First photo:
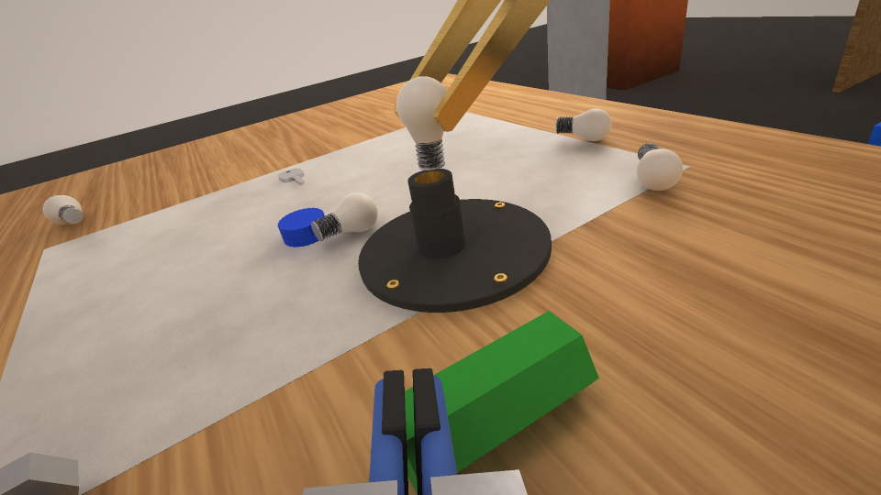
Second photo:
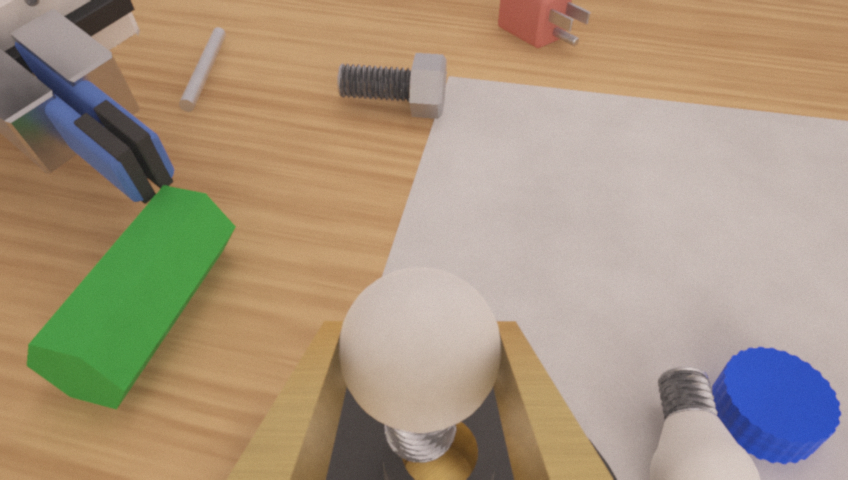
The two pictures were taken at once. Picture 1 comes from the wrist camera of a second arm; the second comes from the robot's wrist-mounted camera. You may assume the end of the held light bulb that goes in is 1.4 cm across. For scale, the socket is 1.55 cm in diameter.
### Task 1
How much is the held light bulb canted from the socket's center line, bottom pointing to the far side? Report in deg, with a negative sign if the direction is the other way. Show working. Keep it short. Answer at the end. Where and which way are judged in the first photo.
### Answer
If it were straight, the held light bulb would be seen about 69° from end-on
It's seen about 71° from end-on
Its top leans 71 - 69 = 2° to the far side, so its bottom points to the near side
Final answer: -2
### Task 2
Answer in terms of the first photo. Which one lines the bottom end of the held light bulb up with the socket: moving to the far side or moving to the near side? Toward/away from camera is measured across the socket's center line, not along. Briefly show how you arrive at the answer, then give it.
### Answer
The first photo: bottom at (431, 165), socket at (429, 177)
The second photo: bottom at (420, 429), socket at (439, 450)
Let g be the gap along the axis, d the offset away from the first photo's camera, and s the offset to the right in the first photo
s ≈ 2.0 mm
In the first photo it looks 5.4 mm out along the axis: 0.92 g + 0.38 d = 5.4
In the second photo it looks -4.0 mm across the axis (right is positive): 0.81 d - 0.59 s = -4.0
Solving: g = 7.3 mm, d = -3.5 mm
Final answer: far side
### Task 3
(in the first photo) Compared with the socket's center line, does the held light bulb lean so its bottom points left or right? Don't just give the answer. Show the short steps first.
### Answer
Bottom at (431, 165)
30 mm back along its center line: (423, 105)
If it were straight, that would be at (421, 105)
The difference has a component of 2.4 px right
At about 2.14 px/mm, that's 2.4 / 2.14 = 1.1 mm
Its top leans asin(1.1 / 30) = 2° that way, so its bottom points left
Final answer: left
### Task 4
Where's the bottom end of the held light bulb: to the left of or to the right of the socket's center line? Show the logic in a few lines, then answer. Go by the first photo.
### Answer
Bottom at (431, 165), socket at (429, 177)
Gap along the axis ≈ 7.3 mm
Pushed straight in, it lands at (434, 179)
Its miss has a component of 3.9 px right
Scale that way ≈ 1.95 px/mm
Offset = 3.9 / 1.95 = 2.0 mm
Final answer: right
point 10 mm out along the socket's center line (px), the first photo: (426, 159)
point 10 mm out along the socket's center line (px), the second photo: (441, 426)
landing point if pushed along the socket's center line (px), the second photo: (420, 446)
